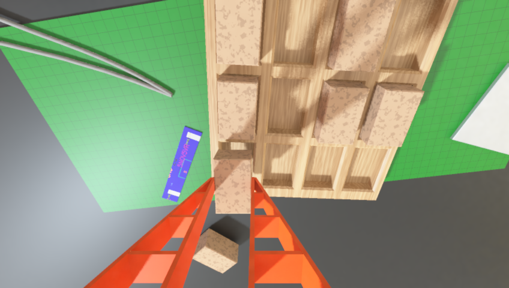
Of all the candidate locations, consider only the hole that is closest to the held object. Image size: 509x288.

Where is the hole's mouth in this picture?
[236, 165]
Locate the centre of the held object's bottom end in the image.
[235, 174]
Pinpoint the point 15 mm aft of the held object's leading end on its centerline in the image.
[234, 181]
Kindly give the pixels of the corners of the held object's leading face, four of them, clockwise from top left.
[219, 150], [250, 150], [251, 197], [221, 197]
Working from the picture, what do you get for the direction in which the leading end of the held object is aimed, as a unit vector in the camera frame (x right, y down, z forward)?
[0.00, -0.26, 0.96]
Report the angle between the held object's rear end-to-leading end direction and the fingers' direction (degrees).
0 deg
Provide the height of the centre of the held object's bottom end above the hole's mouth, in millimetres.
12.5 mm
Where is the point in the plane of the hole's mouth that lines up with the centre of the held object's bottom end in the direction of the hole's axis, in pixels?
[236, 166]
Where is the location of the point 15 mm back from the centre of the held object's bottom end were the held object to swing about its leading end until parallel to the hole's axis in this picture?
[234, 184]
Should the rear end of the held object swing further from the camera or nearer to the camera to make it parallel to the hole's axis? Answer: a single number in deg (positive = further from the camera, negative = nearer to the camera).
+14
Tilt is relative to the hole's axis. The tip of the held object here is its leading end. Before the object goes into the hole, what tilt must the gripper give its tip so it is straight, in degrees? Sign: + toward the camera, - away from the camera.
+14°
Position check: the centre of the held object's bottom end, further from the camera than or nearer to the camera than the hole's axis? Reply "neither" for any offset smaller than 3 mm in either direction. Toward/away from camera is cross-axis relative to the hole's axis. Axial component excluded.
neither
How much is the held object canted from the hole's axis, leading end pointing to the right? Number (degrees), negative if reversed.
+2
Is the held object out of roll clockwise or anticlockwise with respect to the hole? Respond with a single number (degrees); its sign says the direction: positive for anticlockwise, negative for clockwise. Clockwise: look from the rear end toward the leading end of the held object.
+3
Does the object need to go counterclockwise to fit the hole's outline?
No
